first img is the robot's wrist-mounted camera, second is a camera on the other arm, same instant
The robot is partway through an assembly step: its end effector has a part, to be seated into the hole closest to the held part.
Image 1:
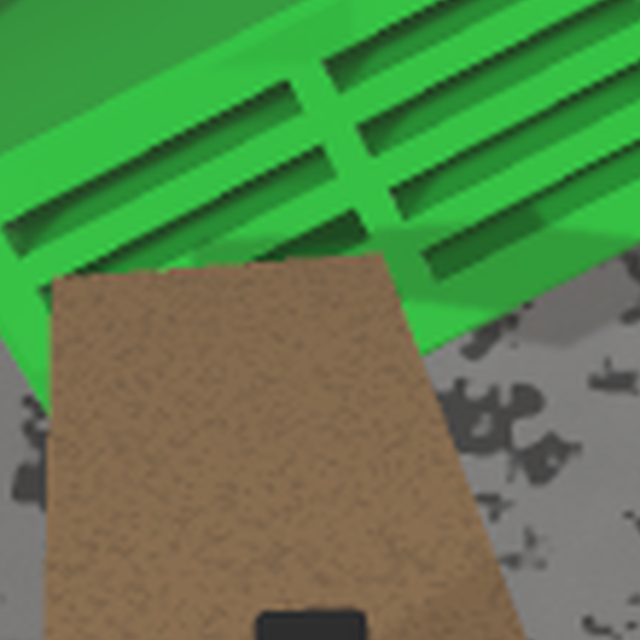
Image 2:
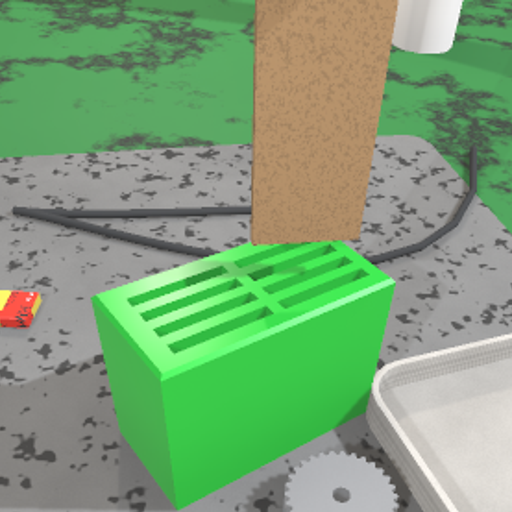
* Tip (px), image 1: [219, 280]
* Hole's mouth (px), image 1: [188, 232]
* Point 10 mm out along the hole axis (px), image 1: [194, 275]
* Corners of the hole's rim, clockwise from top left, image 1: [35, 289], [321, 142], [338, 176], [54, 322]
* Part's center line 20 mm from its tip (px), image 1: [236, 382]
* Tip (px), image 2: [305, 239]
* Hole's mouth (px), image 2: [308, 274]
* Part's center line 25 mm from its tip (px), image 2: [313, 153]
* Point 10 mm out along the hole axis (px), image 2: [311, 245]
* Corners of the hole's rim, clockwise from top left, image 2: [261, 287], [344, 255], [353, 262], [269, 294]
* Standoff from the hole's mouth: 1.22 cm
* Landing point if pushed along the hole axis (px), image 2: [301, 275]
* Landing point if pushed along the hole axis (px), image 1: [210, 227]
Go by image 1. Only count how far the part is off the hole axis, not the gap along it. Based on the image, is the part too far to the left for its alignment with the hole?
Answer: No
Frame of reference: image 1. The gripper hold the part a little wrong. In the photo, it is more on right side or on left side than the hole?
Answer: Right side
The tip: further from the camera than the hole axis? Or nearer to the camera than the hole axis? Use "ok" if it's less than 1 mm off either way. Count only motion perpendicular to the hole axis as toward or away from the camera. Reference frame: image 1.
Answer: ok
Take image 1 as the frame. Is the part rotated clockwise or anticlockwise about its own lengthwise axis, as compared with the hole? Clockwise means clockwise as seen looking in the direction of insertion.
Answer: Clockwise
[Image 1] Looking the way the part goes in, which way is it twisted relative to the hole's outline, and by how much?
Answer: Clockwise, 25°
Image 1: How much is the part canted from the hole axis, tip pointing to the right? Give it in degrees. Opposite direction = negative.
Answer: 0
